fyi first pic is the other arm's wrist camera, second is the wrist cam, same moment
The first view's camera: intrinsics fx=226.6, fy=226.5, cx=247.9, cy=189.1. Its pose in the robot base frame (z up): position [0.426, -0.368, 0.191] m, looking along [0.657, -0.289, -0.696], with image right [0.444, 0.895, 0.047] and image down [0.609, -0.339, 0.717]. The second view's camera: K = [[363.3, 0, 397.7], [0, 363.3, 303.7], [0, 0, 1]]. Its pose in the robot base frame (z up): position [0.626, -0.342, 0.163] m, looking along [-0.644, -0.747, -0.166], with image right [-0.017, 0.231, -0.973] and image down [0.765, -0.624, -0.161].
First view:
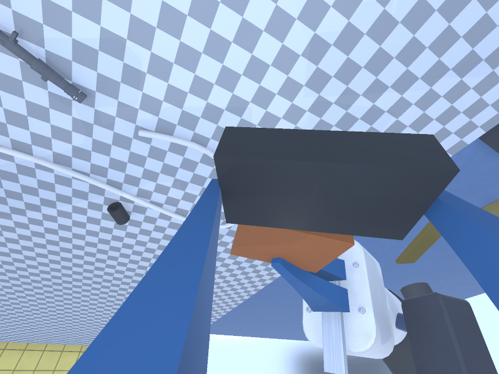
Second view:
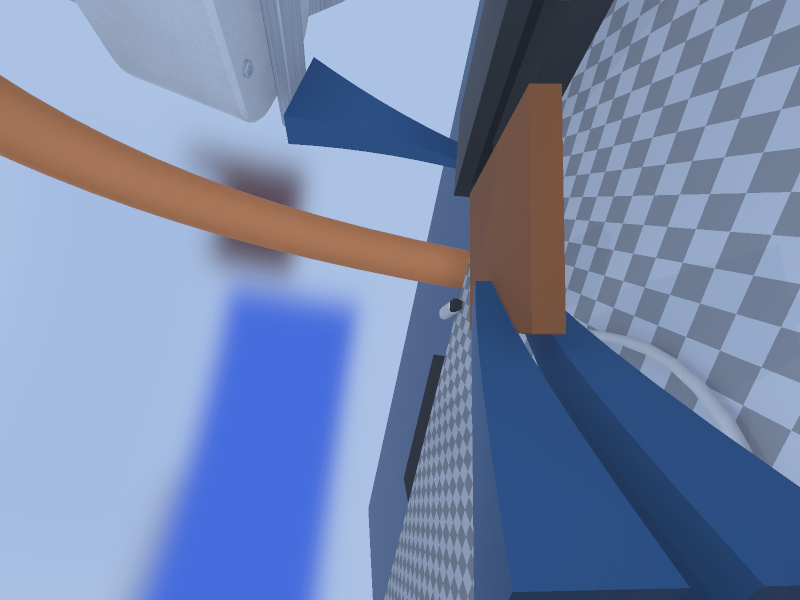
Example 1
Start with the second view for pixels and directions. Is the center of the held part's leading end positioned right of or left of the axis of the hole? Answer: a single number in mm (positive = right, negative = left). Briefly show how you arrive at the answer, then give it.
Leading end at [502, 154], hole at [506, 119]
Gap along the axis ≈ 9.1 mm
Pushed straight in, it lands at [503, 128]
Its miss has a component of 3.0 px left
Scale that way ≈ 3.67 px/mm
Offset = 3.0 / 3.67 = 0.8 mm
Answer: -0.8
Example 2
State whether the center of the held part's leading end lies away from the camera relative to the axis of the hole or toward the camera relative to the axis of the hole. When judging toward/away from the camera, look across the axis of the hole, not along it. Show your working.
The second view: leading end at [502, 154], hole at [506, 119]
The first view: leading end at [298, 226], hole at [307, 216]
Let g be the gap along the axis, d the offset away from the second view's camera, and s the offset to the right in the second view
s ≈ -0.8 mm
In the second view it looks 8.7 mm out along the axis: 0.72 g + 0.69 d = 8.7
In the first view it looks -3.2 mm across the axis (right is positive): -1.0 d + 0.06 s = -3.2
Solving: g = 9.1 mm, d = 3.2 mm
Answer: Away
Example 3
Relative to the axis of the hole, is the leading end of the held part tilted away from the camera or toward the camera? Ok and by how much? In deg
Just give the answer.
Toward, 14°
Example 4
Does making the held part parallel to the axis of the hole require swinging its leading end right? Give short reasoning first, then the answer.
Leading end at [502, 154]
30 mm back along its center line: [502, 259]
If it were straight, that would be at [498, 251]
The difference has a component of 4.6 px right
At about 3.88 px/mm, that's 4.6 / 3.88 = 1.2 mm
Its rear end leans asin(1.2 / 30) = 2° that way, so its leading end points left
Answer: Yes
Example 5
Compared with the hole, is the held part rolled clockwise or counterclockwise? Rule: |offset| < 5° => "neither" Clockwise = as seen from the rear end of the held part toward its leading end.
neither
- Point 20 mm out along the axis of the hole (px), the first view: [302, 238]
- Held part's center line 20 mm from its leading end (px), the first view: [286, 241]
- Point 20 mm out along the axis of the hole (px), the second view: [504, 180]
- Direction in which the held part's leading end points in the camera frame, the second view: [0.01, -1.00, 0.06]
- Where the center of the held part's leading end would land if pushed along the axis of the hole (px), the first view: [300, 215]
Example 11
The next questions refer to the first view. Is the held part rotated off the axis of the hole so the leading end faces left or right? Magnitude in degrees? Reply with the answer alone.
Right, 14°
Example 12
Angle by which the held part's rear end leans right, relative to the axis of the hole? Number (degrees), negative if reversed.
-14
